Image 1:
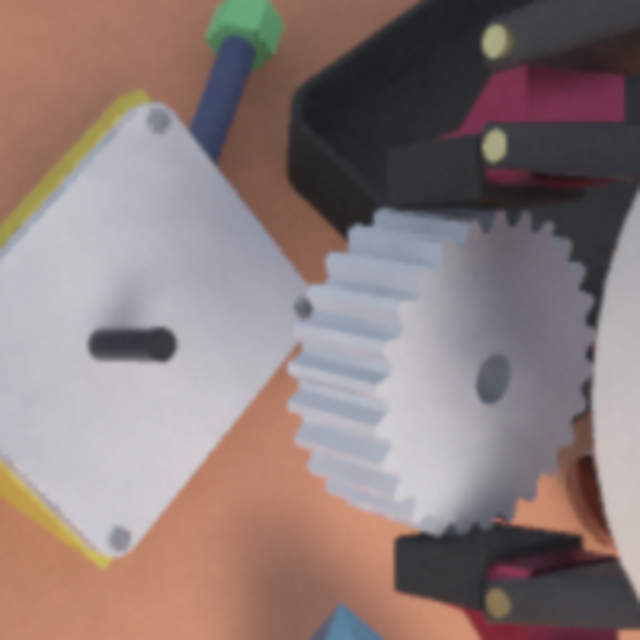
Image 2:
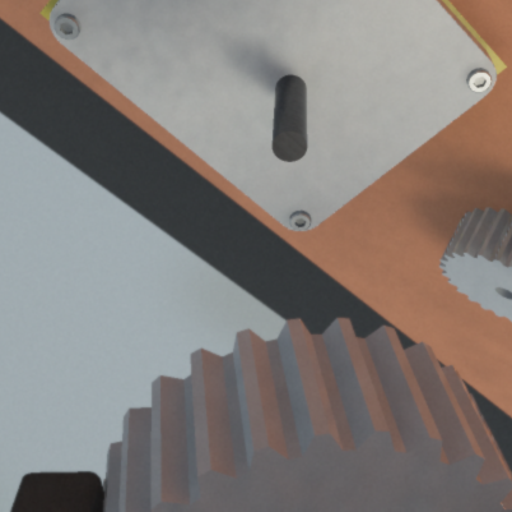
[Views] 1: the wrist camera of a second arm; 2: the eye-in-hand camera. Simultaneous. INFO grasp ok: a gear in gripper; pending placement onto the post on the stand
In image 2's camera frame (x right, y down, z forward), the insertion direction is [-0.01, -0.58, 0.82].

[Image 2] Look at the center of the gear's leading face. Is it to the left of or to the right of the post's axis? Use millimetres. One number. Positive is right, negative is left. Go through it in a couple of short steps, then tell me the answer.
Leading end at (298, 471), post at (289, 146)
Gap along the axis ≈ 88.9 mm
Pushed straight on, it lands at (299, 155)
Its miss has a component of 10.1 px right
Scale that way ≈ 4.18 px/mm
Offset = 10.1 / 4.18 = 2.4 mm
So: 2.4
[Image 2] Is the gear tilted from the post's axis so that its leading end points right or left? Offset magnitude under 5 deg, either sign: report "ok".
left
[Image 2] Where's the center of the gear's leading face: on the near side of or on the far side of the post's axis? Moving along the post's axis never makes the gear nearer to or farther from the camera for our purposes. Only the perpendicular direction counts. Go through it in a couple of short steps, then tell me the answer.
Image 2: leading end at (298, 471), post at (289, 146)
Image 1: leading end at (403, 358), post at (162, 344)
Let g be the gap along the axis, d the offset away from image 2's camera, and s the offset to the right in image 2
s ≈ 2.4 mm
In image 2 it looks 47.7 mm out along the axis: 0.51 g + 0.86 d - 0.01 s = 47.7
In image 1 it looks 43.3 mm out along the axis: 0.51 g - 0.86 d + 0.01 s = 43.3
Solving: g = 89.2 mm, d = 2.6 mm
So: far side
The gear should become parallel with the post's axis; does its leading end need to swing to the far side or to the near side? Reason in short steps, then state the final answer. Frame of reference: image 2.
If it were straight, the gear would be seen about 54° from end-on
It's seen about 48° from end-on
Its rear end leans 54 - 48 = 6° to the near side, so its leading end points to the far side
So: near side
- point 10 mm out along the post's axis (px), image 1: (184, 345)
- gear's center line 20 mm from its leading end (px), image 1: (490, 378)
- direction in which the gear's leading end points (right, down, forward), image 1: [-0.61, -0.24, 0.75]
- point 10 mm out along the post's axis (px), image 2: (289, 169)
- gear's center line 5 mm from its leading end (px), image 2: (304, 498)
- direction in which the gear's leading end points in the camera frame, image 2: [-0.17, -0.48, 0.86]
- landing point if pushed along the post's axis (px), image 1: (153, 355)
